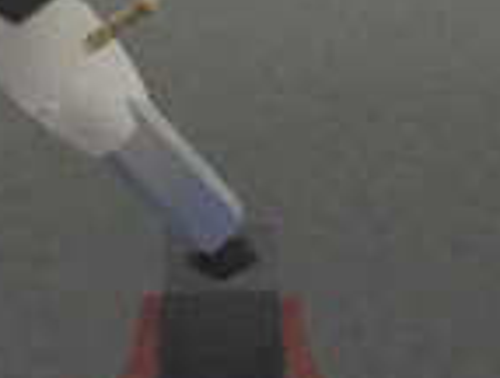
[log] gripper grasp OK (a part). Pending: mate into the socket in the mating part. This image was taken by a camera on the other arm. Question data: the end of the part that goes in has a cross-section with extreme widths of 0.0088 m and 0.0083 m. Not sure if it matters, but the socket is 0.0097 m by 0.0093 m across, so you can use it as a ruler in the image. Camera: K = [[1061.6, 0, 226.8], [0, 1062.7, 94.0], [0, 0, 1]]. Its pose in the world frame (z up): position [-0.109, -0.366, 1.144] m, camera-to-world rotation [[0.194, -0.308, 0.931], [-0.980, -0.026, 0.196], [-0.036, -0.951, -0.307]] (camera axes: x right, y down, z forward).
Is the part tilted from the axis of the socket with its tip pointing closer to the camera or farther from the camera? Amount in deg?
Closer, 6°
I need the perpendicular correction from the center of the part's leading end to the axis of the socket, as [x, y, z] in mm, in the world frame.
[3.2, 0.4, 0.6]
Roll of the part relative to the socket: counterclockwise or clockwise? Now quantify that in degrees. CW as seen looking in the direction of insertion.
Clockwise, 13°
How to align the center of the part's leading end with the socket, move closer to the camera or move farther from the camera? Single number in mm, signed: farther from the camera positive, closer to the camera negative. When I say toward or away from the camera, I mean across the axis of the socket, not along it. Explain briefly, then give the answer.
Tip at (219, 230), socket at (221, 254)
Gap along the axis ≈ 6.1 mm
Pushed straight in, it lands at (219, 269)
Its miss has a component of 15.8 px closer to the camera
Scale that way ≈ 4.89 px/mm
Offset = 15.8 / 4.89 = 3.2 mm
Answer: 3.2
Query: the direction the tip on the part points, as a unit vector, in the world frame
[0.18, -0.58, -0.79]
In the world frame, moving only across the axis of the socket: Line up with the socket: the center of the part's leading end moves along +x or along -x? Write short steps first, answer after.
Move right ≈ 0.2 mm, along [0.20, -0.98, -0.04]
Move farther from the camera ≈ 3.2 mm, along [0.96, 0.19, 0.19]
x: 0.2 × 0.2 + 3.2 × 0.96 = 3.1 mm
Answer: +x
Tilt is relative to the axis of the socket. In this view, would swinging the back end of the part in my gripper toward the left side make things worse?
Yes
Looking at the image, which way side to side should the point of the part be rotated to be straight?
Left
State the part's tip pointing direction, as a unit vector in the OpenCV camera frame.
[0.63, 0.71, 0.30]
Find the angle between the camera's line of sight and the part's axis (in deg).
68°
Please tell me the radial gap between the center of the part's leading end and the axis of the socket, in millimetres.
3.2 mm
